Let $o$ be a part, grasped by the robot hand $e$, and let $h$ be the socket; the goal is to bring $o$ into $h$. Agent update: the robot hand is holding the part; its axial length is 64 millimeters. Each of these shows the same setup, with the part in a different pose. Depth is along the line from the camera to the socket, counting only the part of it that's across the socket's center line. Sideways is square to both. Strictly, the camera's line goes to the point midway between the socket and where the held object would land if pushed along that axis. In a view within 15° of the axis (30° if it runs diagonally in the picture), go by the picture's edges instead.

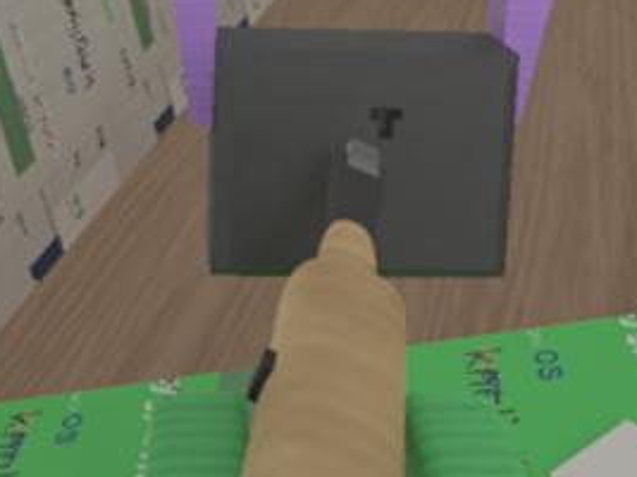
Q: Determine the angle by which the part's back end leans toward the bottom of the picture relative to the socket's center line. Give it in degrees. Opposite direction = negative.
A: 5
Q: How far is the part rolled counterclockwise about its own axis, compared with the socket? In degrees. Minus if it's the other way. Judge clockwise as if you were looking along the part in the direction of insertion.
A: -21
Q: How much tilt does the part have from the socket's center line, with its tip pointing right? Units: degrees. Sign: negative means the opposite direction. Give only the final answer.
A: 13
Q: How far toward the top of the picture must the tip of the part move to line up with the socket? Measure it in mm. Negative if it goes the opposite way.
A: 0.5
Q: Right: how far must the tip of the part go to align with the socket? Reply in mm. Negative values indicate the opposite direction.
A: 5.4
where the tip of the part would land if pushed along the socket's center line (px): (343, 128)

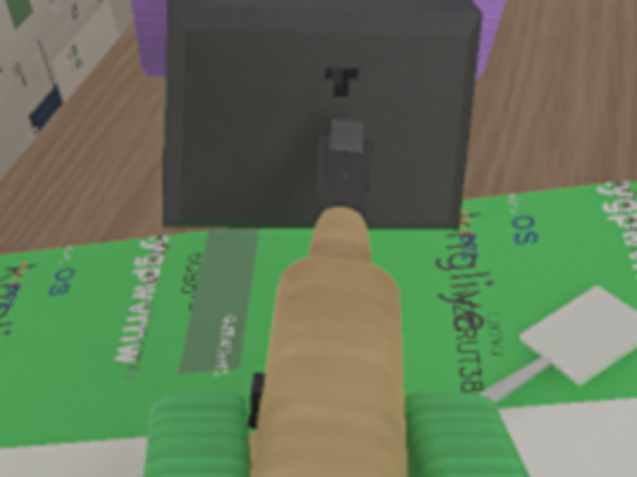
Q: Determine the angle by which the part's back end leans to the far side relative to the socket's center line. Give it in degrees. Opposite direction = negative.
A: -4
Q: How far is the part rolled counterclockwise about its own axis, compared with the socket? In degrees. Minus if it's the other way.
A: 0
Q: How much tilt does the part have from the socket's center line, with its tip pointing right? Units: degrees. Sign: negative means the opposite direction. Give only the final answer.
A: 10
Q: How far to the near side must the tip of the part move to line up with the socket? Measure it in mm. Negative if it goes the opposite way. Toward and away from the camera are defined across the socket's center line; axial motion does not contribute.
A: 2.3
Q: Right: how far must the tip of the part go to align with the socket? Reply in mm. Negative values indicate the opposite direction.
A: 1.6
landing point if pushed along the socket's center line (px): (335, 104)

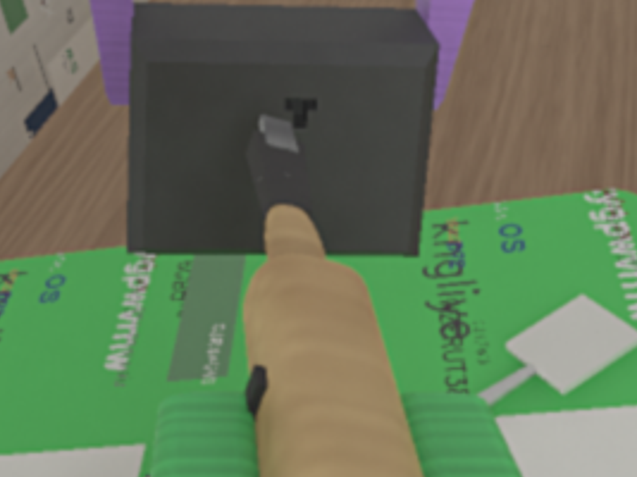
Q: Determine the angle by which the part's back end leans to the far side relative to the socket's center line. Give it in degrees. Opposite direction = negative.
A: 0
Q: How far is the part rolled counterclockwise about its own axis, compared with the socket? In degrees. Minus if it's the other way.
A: -15
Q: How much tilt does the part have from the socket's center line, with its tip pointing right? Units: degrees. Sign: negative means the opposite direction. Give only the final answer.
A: 0
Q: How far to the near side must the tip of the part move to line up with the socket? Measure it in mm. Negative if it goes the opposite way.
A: -3.0
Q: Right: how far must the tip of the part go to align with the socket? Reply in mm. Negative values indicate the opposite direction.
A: 3.9
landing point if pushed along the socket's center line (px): (264, 99)

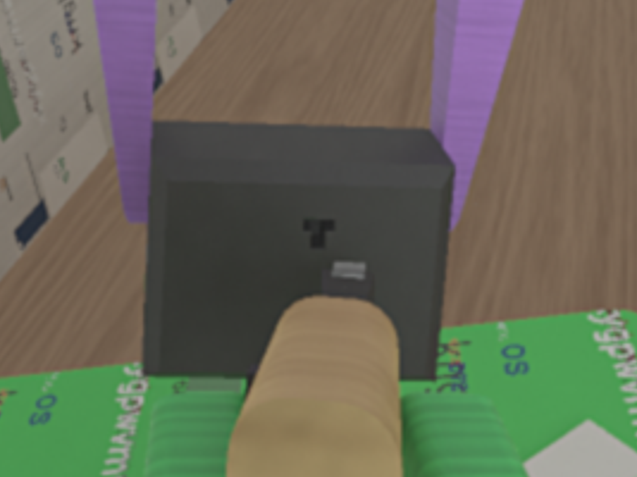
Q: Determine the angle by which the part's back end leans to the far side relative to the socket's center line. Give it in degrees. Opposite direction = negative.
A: -19
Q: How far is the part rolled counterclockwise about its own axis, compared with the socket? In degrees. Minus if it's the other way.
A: 1
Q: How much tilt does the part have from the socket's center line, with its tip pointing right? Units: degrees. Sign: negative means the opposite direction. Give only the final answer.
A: 6
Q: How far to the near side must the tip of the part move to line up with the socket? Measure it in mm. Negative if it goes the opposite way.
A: 1.7
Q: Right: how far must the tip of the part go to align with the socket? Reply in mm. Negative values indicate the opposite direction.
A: -1.9
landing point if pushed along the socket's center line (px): (337, 242)
